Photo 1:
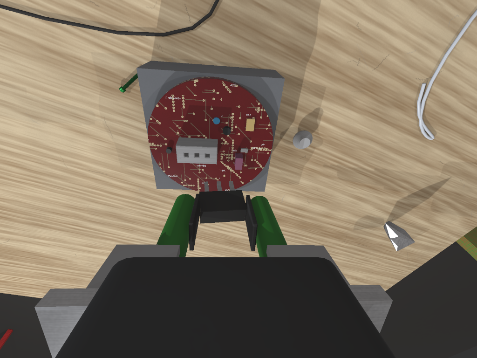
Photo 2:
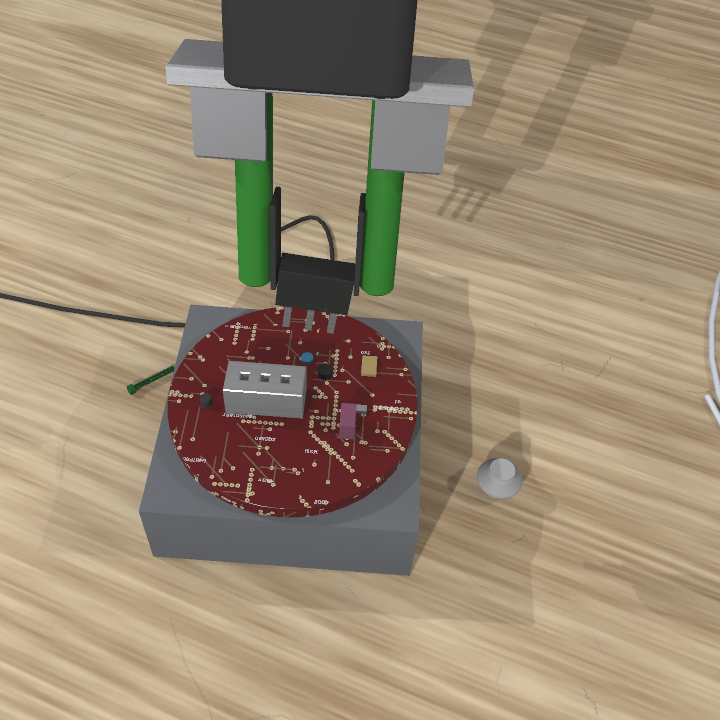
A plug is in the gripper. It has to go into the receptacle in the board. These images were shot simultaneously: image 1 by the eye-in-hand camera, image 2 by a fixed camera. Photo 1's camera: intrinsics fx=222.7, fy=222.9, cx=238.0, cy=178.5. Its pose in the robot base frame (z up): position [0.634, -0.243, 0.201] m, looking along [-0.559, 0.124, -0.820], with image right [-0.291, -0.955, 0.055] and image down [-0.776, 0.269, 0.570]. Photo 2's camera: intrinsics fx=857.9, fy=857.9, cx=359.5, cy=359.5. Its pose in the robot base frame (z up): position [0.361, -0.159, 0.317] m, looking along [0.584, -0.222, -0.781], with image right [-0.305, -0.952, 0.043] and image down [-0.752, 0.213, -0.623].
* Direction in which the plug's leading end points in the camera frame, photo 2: [-0.15, 0.61, 0.78]
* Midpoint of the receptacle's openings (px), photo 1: (196, 155)
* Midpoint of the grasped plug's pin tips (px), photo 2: (308, 327)
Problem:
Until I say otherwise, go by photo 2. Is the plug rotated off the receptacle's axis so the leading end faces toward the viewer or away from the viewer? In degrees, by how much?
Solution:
0.9° away
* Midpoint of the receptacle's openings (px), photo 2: (265, 377)
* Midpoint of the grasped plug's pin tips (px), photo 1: (218, 182)
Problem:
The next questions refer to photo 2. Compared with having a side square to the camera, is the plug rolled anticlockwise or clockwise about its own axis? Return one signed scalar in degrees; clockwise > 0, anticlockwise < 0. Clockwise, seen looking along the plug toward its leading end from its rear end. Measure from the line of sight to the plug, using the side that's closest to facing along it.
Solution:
-1.3
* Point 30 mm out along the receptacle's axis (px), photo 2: (261, 327)
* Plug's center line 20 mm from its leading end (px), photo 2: (314, 289)
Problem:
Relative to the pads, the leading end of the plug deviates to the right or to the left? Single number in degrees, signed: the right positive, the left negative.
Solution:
-6.1
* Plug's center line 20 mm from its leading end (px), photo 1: (221, 202)
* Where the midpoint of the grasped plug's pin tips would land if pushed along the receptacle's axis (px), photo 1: (219, 157)
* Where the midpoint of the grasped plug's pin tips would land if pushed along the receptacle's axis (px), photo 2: (308, 383)
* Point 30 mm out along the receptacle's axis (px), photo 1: (192, 177)
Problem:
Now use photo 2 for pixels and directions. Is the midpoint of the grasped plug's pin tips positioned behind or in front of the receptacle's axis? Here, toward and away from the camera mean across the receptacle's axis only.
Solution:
In front
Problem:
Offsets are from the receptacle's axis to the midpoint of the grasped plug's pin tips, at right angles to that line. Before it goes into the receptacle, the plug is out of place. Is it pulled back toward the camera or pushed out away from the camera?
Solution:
Pulled back
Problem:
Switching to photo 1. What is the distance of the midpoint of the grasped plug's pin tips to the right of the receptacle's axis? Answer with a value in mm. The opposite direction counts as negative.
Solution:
+17.2
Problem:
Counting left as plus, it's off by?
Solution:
-17.2 mm
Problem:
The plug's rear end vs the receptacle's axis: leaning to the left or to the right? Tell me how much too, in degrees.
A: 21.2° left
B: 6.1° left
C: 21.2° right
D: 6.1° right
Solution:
D
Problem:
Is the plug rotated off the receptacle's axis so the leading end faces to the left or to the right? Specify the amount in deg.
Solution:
6.1° left
